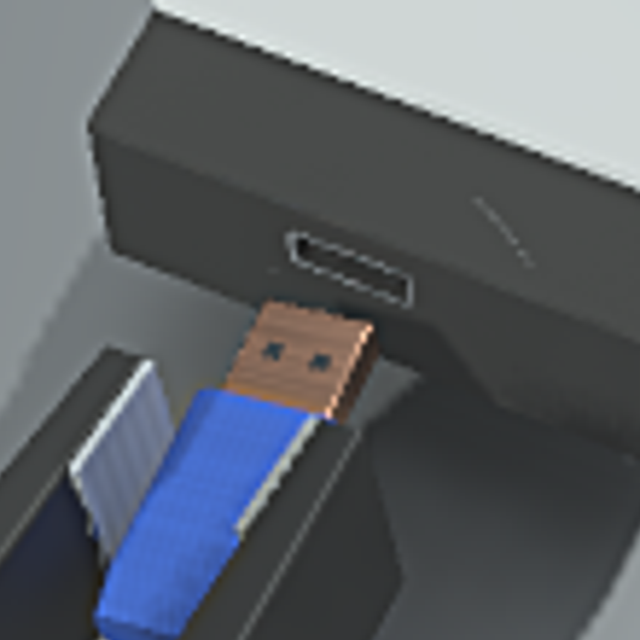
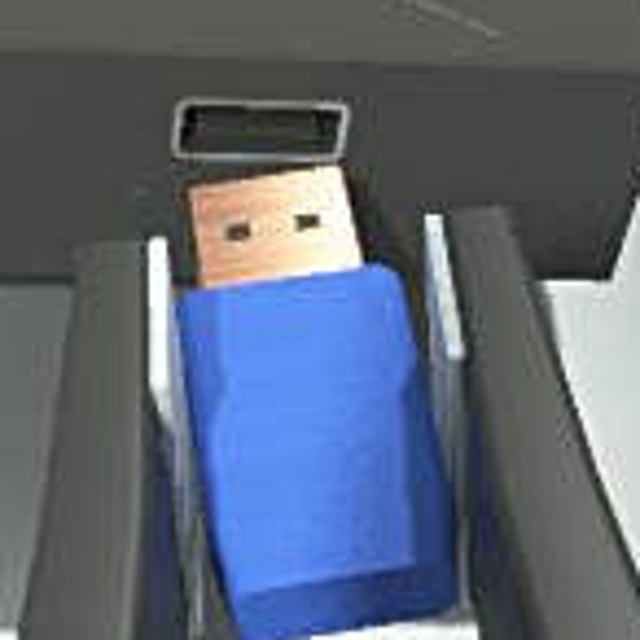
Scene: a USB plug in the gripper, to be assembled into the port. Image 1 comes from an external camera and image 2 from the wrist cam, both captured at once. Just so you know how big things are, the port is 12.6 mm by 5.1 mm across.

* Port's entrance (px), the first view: (350, 268)
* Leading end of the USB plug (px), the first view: (324, 322)
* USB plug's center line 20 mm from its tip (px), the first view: (244, 487)
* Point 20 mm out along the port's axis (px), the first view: (262, 427)
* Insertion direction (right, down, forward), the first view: [0.45, -0.76, 0.47]
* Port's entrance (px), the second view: (260, 130)
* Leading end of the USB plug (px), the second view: (264, 196)
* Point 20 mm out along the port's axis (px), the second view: (285, 314)
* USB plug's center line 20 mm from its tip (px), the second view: (303, 389)
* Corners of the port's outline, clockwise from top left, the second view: (183, 104), (343, 108), (334, 156), (177, 152)
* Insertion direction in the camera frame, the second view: [-0.13, -0.70, 0.70]
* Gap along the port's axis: 6.1 mm
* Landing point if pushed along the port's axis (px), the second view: (257, 143)
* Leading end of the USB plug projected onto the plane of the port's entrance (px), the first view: (351, 274)

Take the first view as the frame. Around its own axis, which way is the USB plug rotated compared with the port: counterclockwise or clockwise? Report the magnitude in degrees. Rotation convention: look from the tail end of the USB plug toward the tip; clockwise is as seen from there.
11° counterclockwise

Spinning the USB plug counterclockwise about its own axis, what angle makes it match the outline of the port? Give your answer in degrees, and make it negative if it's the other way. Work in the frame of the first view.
-11

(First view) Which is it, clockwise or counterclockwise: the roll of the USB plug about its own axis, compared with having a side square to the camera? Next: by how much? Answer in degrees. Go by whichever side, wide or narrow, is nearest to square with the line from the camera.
27° counterclockwise

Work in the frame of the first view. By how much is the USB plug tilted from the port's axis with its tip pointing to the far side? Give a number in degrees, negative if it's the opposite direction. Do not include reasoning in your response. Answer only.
1

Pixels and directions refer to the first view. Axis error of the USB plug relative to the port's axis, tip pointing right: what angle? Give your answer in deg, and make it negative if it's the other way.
-2

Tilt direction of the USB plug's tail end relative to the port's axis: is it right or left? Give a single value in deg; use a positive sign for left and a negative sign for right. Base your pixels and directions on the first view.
-2

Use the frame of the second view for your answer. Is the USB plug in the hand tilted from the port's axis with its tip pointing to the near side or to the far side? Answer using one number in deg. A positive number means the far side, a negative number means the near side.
0
